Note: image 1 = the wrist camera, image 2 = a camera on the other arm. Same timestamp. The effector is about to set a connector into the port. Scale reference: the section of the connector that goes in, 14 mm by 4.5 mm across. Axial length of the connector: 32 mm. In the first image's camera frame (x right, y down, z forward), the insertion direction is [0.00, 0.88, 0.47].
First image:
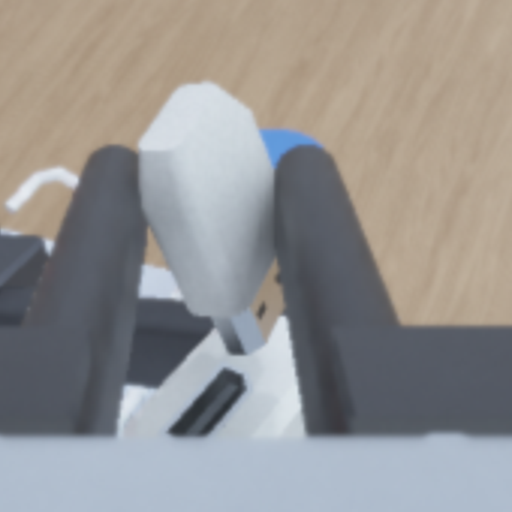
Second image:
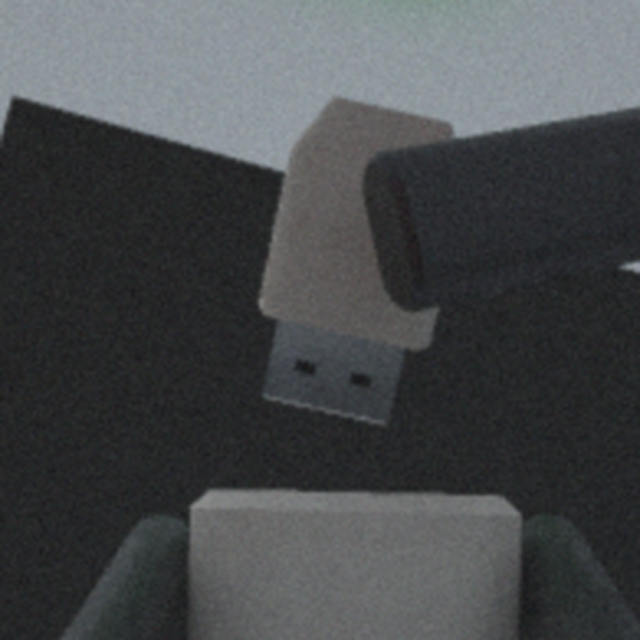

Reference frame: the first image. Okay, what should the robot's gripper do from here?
Swing the connector's rear end 20° right and 4° farther from the camera, pivoting on its leading end. Roll it 6° clockwise, as seen from its rear end. Move the connector 0.65 cm left and 0.64 cm closer to the camera. Then slide it straight in.
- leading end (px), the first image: x=265, y=316
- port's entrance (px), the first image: x=211, y=405
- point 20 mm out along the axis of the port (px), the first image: x=213, y=279
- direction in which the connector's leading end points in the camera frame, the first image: [0.34, 0.80, 0.49]
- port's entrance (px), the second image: x=401, y=494
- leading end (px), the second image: x=325, y=407
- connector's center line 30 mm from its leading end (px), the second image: x=387, y=133
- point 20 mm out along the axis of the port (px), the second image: x=405, y=309
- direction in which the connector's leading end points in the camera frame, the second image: [-0.21, 0.94, 0.25]
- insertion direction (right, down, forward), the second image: [-0.02, 1.00, -0.03]
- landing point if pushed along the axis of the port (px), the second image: x=323, y=493
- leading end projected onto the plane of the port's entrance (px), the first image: x=263, y=373
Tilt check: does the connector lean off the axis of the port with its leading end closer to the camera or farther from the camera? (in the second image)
farther
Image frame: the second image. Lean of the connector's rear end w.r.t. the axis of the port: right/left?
right
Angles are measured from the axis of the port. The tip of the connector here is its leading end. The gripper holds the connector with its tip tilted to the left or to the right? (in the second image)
The tip is tilted to the left.
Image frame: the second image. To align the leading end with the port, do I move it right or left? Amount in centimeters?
right, 0.85 cm
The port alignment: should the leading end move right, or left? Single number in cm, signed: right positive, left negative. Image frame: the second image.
0.85
